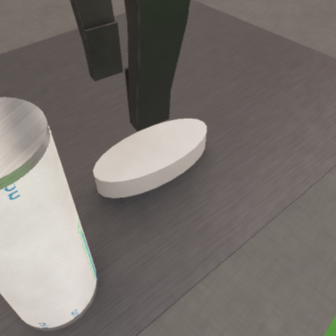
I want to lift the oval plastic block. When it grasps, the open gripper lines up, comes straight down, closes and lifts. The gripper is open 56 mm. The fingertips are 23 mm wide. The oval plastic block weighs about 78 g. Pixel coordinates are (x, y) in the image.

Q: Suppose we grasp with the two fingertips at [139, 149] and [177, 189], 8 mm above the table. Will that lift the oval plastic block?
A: No.
